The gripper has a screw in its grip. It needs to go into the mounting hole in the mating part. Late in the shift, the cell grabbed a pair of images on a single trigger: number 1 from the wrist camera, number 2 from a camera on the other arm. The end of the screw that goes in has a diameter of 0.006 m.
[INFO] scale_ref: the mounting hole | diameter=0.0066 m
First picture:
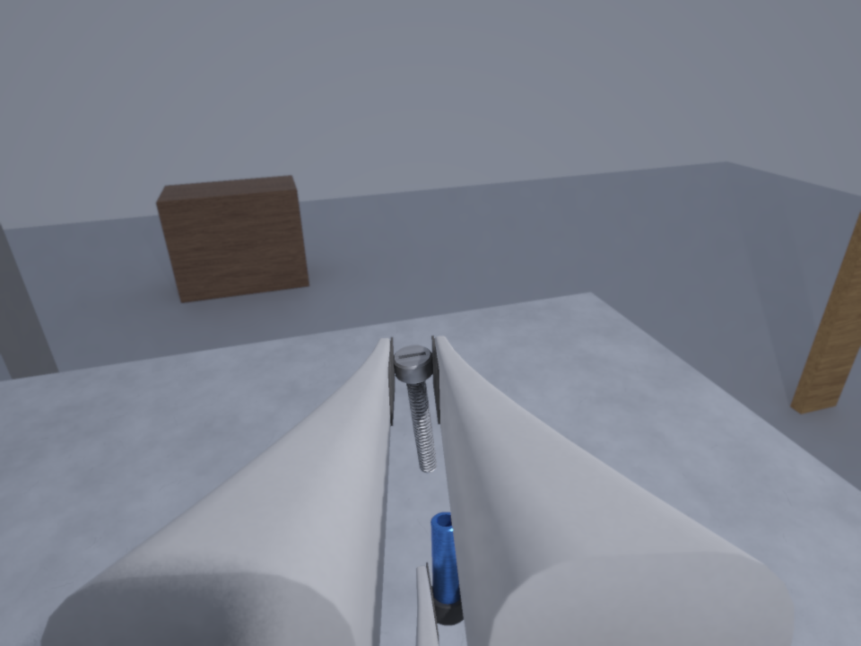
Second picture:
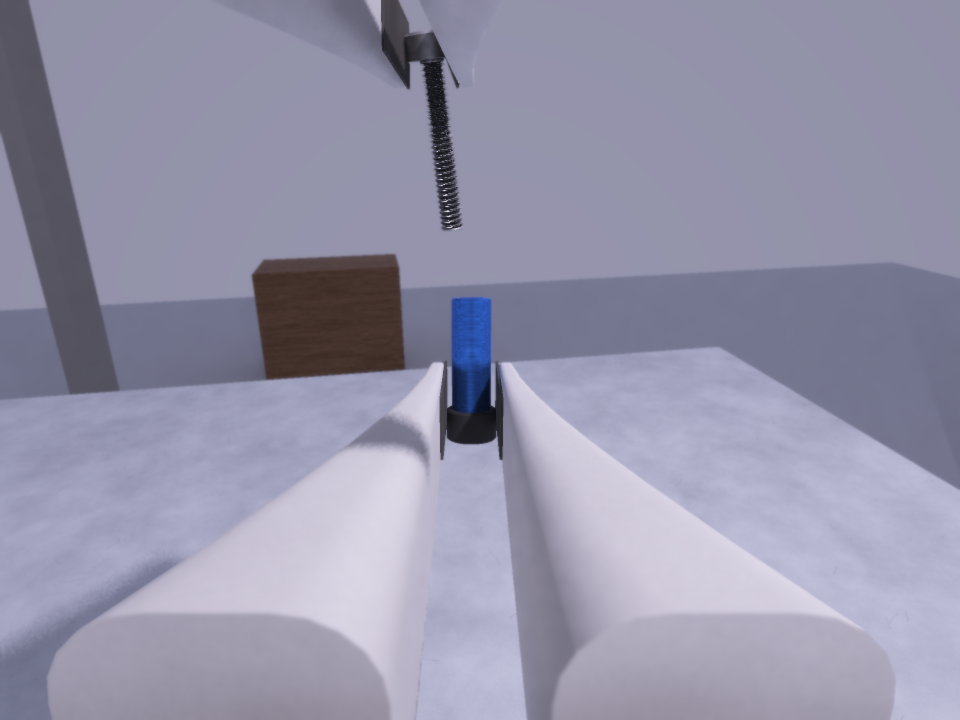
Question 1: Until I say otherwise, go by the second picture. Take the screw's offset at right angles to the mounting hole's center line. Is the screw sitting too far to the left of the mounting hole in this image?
Yes
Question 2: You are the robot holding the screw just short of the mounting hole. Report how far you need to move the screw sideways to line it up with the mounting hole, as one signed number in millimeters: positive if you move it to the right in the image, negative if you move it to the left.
+4.8 mm
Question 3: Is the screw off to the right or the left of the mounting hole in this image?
The left
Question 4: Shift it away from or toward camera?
Toward
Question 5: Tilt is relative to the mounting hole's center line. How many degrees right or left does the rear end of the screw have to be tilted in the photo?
7° right.
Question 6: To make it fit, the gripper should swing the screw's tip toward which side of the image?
Left
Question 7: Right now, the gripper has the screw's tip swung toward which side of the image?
Right
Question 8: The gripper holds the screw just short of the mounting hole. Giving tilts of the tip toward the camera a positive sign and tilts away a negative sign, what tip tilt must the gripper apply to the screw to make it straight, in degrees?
+16°
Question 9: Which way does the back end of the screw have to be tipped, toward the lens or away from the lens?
Away from the lens
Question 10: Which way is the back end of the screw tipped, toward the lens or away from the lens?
Toward the lens
